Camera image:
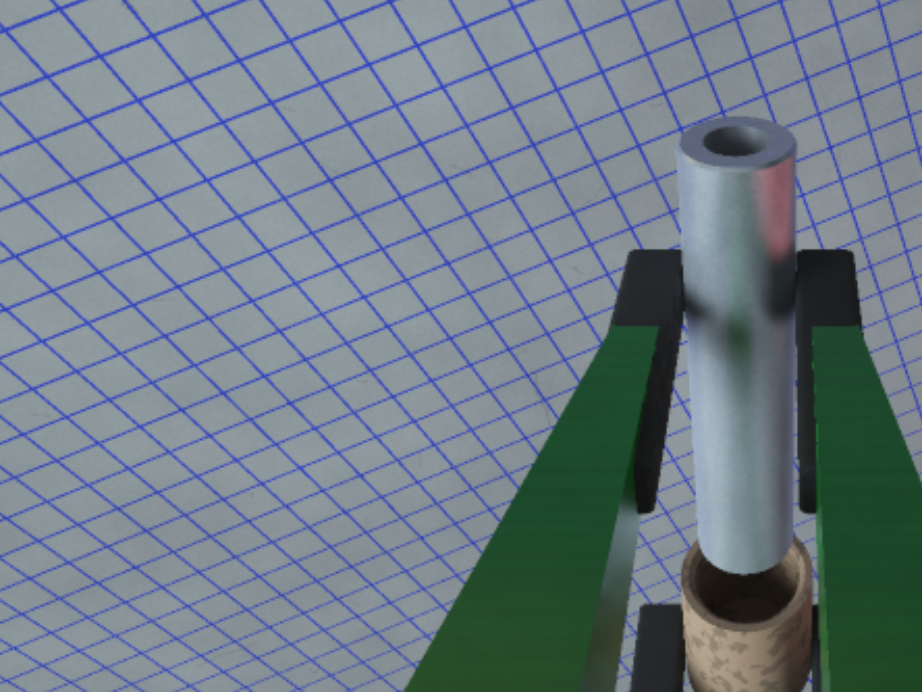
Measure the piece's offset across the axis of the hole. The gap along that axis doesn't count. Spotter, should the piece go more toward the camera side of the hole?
No
